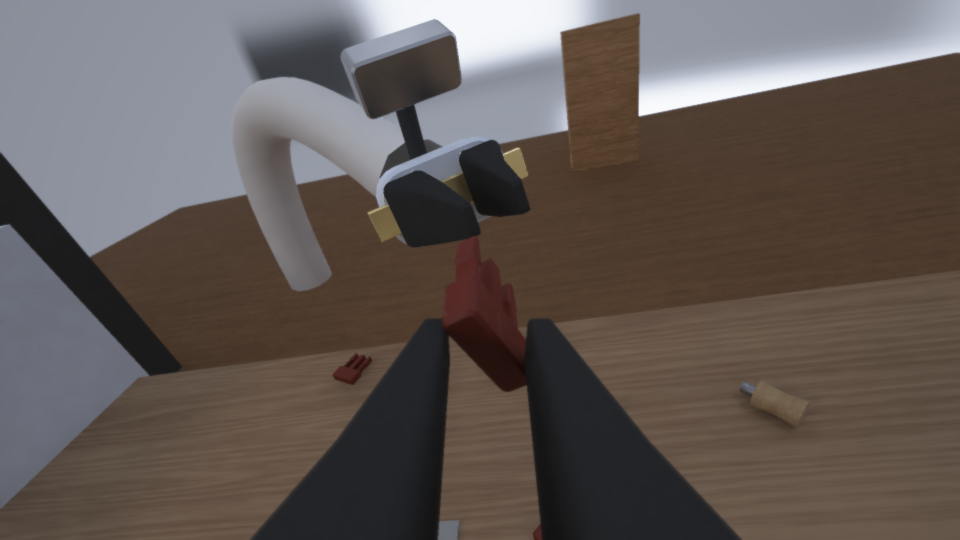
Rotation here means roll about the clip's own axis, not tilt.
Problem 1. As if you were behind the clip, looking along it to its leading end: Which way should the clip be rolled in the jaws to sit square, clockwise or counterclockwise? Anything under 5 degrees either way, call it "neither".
clockwise
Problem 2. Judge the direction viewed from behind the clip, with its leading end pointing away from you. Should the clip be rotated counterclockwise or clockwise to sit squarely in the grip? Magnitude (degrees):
clockwise, 31.5 degrees
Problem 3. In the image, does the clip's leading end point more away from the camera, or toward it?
away
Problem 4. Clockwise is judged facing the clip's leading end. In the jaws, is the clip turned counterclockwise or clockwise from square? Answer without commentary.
clockwise
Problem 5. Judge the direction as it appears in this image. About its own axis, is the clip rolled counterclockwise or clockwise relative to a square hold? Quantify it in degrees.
counterclockwise, 31.5 degrees
